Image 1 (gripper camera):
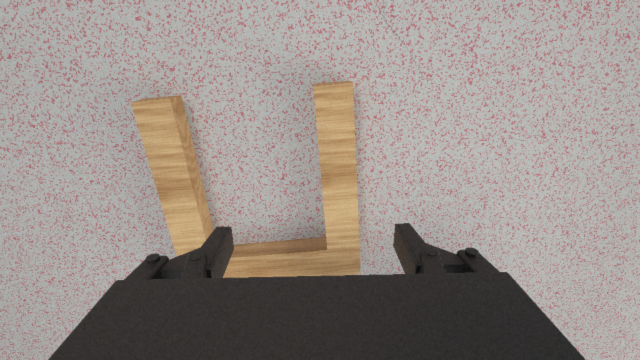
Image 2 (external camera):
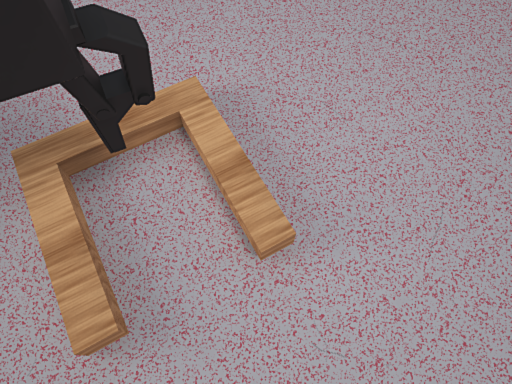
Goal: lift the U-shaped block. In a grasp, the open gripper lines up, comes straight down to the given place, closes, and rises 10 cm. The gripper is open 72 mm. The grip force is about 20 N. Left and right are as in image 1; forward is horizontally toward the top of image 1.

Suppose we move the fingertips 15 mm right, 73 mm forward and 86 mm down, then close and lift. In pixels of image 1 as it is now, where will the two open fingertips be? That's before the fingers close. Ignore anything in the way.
(277, 59) and (394, 58)

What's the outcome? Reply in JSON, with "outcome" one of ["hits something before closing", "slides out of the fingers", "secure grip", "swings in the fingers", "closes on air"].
{"outcome": "closes on air"}

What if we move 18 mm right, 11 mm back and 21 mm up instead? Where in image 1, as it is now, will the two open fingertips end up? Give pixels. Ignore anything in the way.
(270, 288) and (449, 285)

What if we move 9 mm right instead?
(252, 237) and (413, 234)
